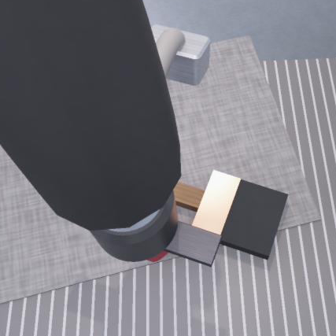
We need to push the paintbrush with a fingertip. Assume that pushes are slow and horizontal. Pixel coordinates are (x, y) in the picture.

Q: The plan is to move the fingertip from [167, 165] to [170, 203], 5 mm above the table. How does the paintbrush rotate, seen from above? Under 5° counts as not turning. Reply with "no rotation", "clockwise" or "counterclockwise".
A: counterclockwise

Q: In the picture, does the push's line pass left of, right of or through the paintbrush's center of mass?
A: Left of it

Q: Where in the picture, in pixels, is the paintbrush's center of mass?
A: [211, 204]
